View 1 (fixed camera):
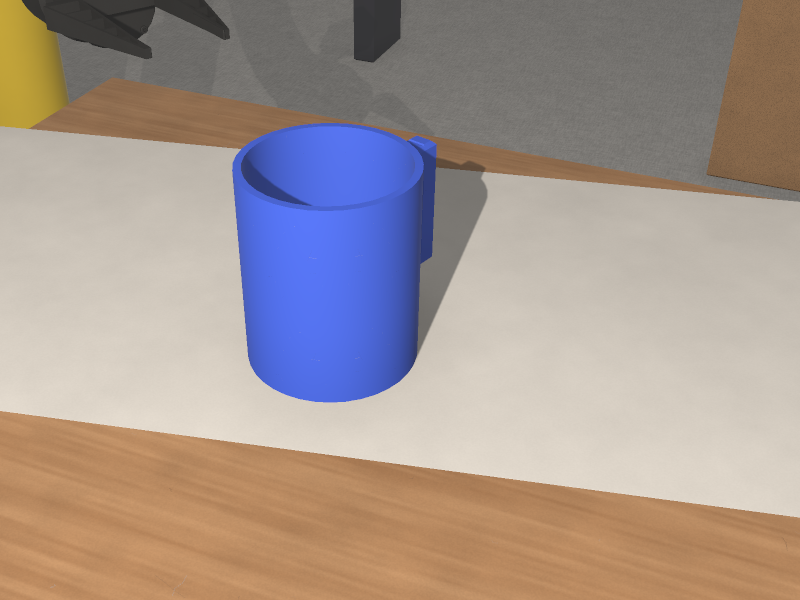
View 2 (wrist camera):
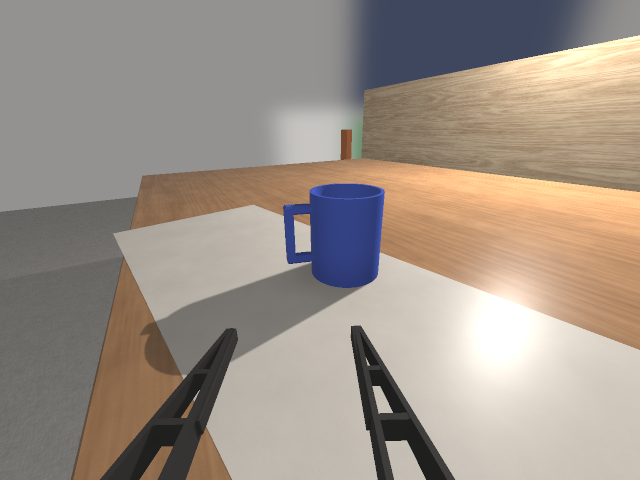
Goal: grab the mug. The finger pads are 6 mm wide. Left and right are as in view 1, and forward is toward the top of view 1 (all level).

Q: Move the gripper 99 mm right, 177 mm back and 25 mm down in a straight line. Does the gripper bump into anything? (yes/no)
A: yes
